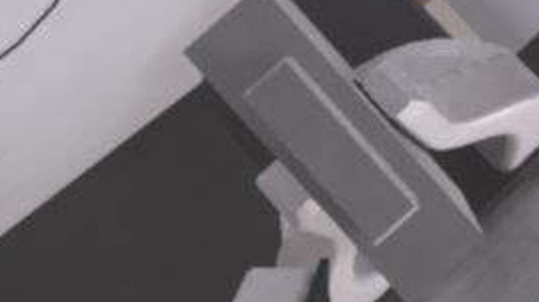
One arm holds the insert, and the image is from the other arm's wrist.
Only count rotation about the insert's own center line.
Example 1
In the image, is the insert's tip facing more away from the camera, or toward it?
Toward
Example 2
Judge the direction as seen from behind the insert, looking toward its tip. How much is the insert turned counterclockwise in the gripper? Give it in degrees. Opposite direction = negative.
2
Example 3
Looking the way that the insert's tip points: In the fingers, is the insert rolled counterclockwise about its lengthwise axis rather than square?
Yes
